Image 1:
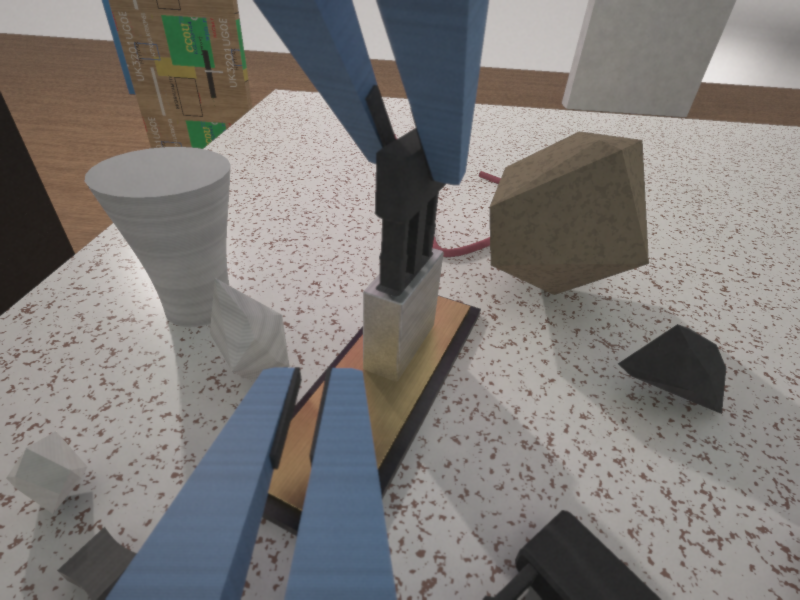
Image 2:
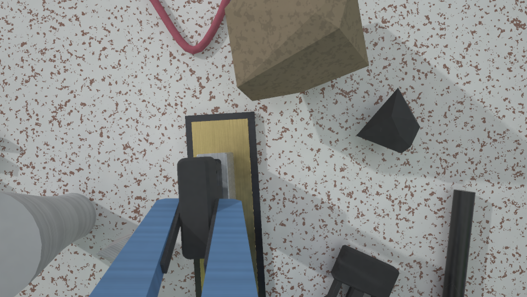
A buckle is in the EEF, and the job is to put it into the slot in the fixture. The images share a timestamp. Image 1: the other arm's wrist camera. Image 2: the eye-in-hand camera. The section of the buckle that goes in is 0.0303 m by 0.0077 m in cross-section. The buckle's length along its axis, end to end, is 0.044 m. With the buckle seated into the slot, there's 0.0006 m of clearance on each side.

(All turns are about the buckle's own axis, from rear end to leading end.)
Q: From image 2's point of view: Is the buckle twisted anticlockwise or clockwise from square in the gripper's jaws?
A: anticlockwise
